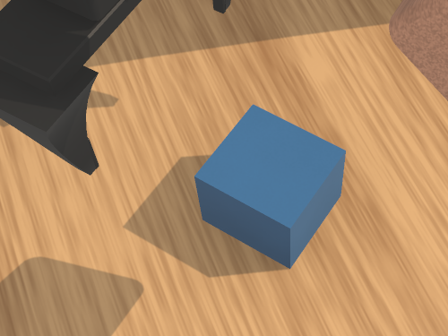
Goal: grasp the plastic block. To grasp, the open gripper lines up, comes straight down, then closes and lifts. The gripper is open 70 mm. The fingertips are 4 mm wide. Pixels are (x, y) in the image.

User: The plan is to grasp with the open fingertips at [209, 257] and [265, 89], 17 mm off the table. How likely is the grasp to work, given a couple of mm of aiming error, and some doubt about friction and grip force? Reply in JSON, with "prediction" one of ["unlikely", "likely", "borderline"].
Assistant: {"prediction": "borderline"}
